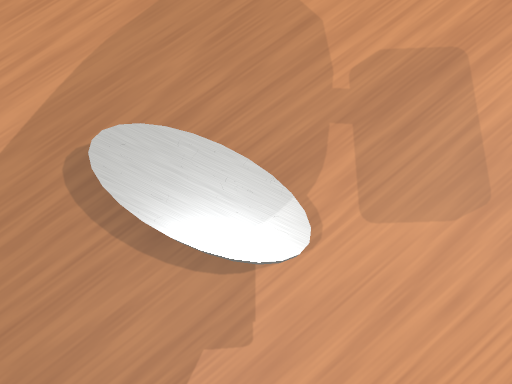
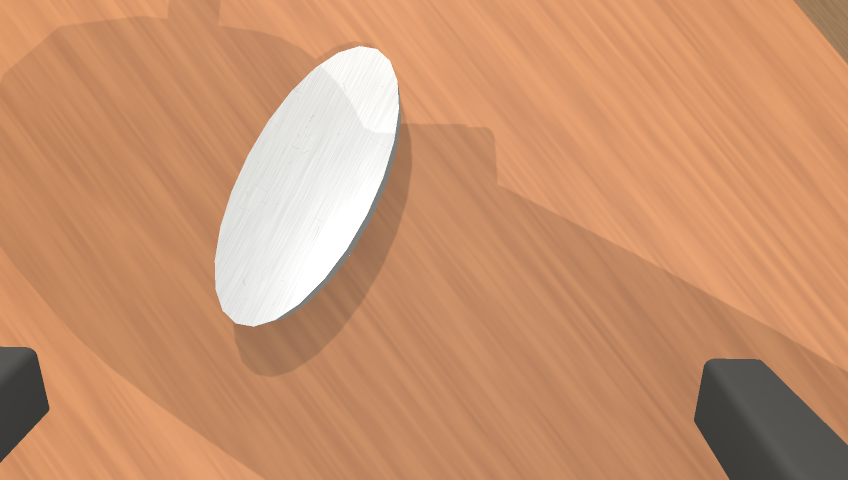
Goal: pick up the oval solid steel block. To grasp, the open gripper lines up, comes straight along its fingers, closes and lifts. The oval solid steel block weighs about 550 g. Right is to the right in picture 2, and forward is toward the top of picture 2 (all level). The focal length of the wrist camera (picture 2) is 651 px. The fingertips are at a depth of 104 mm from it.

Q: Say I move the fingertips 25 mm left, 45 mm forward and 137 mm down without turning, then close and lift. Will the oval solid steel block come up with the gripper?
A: Yes

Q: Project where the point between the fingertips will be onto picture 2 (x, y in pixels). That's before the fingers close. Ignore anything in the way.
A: [337, 210]
